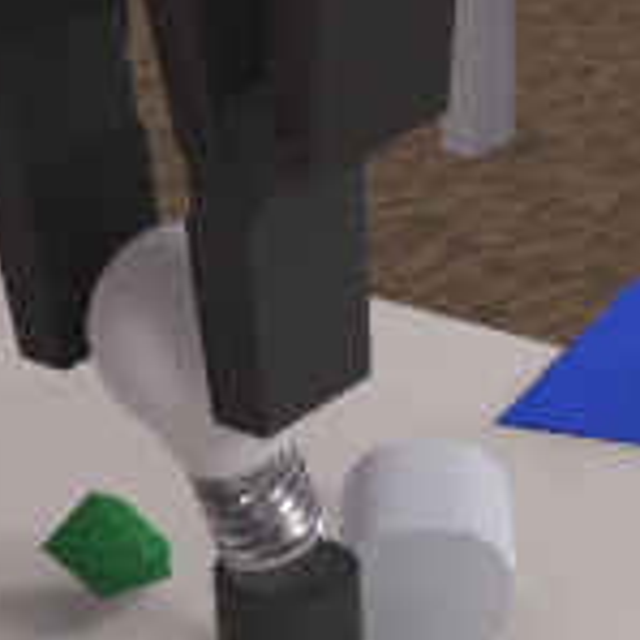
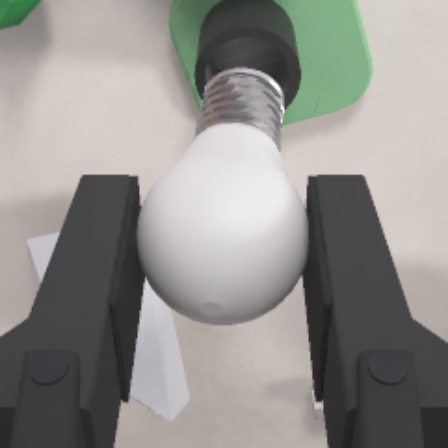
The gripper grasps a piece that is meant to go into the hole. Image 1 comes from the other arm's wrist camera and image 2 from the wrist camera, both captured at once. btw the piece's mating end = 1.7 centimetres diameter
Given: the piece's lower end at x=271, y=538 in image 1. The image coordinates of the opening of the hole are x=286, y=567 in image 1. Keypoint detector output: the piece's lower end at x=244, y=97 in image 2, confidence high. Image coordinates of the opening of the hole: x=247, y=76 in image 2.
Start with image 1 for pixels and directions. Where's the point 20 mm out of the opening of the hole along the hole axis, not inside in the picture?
x=280, y=443
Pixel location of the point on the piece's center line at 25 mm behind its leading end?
x=219, y=395
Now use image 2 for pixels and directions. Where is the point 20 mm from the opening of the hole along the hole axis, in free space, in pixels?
x=248, y=122
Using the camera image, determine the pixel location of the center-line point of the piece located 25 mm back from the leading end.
x=230, y=189
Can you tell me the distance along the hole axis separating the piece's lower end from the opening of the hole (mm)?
5
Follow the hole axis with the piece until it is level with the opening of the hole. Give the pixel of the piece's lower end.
x=244, y=85
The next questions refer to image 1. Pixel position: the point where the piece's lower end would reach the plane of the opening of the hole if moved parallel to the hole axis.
x=273, y=571
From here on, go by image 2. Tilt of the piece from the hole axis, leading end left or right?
right
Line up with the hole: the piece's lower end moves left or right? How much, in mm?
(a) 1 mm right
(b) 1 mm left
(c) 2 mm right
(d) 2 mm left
a
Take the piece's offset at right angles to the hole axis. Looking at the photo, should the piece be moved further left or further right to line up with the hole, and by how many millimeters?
Further right, 1 mm
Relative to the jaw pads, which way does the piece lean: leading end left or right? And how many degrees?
6° right
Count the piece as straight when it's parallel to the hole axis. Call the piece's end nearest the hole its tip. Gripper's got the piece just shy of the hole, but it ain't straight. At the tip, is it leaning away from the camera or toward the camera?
Toward
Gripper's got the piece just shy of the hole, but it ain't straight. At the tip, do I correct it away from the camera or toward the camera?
Away
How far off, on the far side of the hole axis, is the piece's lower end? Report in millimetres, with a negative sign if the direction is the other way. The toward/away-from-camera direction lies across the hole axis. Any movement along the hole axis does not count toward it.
2
